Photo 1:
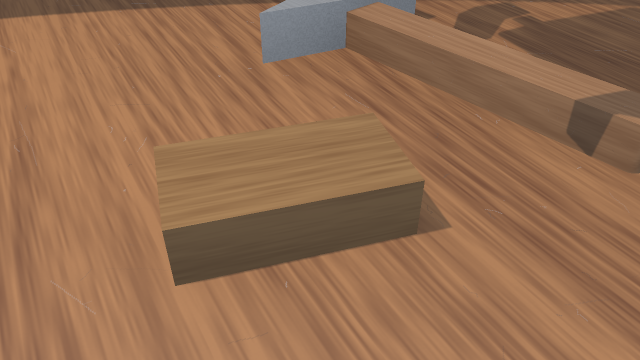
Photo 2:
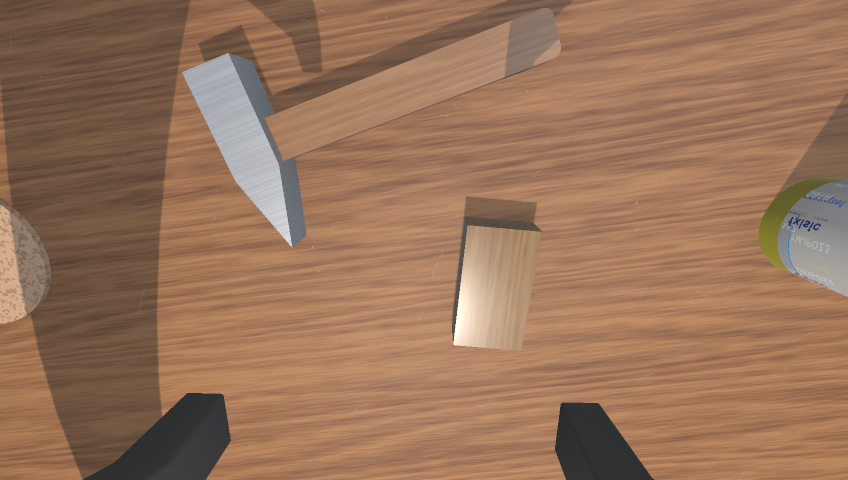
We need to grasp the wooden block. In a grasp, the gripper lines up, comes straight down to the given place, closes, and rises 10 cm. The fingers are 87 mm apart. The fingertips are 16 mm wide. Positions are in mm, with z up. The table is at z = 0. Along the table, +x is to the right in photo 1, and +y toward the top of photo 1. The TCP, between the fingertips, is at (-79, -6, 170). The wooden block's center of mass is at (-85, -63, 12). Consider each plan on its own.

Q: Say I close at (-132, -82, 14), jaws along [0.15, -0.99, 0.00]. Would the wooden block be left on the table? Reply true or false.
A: true

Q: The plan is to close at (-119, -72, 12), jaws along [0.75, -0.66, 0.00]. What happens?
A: It slips out as the fingers close.

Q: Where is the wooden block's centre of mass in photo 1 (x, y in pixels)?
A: (284, 190)

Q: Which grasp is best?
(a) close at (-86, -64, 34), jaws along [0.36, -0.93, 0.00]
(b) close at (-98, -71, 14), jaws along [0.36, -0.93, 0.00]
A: (b)

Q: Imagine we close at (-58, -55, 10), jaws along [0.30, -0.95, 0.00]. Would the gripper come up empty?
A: No

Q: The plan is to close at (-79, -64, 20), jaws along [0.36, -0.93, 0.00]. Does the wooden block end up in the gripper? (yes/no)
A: yes

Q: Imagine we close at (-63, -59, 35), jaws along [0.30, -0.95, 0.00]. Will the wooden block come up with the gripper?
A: No

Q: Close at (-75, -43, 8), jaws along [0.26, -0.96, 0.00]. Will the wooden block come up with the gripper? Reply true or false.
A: true

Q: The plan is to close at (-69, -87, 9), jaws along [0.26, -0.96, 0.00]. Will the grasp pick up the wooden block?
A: No.

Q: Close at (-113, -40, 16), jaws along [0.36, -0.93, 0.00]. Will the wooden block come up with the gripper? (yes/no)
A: no

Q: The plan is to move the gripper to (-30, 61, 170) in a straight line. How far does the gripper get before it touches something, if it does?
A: All the way

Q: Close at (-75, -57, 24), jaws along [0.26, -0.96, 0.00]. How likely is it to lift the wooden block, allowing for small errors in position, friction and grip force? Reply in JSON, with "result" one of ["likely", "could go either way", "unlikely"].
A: {"result": "could go either way"}

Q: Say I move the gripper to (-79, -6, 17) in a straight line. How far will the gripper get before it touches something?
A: About 147 mm
